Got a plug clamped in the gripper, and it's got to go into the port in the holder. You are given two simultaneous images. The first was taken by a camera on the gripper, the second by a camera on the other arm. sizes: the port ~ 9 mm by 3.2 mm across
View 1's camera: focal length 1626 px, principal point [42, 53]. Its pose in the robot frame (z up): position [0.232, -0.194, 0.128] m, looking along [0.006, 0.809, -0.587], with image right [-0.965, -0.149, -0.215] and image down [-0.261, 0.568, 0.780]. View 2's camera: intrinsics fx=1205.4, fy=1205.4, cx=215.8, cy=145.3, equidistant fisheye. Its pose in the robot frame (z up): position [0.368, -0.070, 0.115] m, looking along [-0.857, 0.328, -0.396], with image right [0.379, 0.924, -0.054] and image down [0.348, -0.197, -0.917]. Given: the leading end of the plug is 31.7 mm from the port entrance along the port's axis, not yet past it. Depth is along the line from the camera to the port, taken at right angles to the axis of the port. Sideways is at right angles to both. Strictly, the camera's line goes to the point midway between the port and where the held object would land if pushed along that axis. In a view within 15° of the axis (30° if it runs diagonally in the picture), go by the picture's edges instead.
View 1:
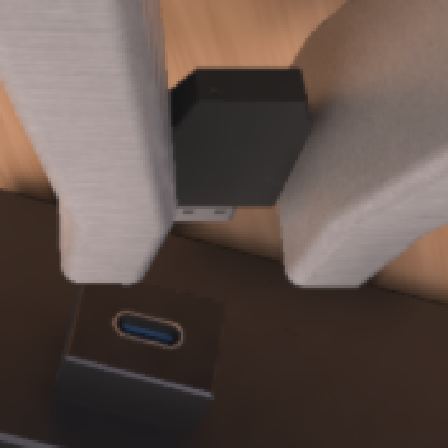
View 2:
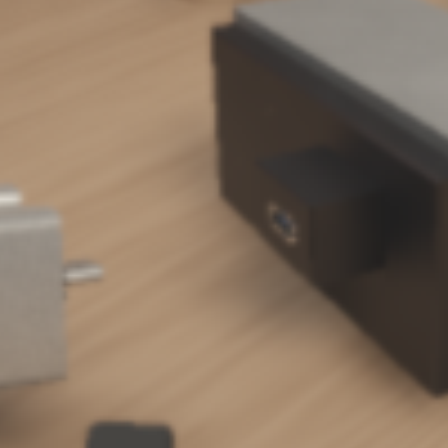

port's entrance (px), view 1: [148, 329]
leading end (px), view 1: [199, 212]
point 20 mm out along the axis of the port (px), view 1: [177, 259]
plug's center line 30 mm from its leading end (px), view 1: [246, 94]
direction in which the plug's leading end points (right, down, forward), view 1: [-0.08, 0.49, 0.87]
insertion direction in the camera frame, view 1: [-0.13, 0.57, 0.81]
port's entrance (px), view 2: [282, 223]
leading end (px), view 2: [95, 269]
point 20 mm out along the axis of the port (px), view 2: [166, 252]
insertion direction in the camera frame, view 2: [0.92, -0.20, 0.35]
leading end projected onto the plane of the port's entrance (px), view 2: [281, 222]
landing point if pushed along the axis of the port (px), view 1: [150, 330]

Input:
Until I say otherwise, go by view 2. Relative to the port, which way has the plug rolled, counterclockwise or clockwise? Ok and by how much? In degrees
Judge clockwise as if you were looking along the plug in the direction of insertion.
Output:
counterclockwise, 15°
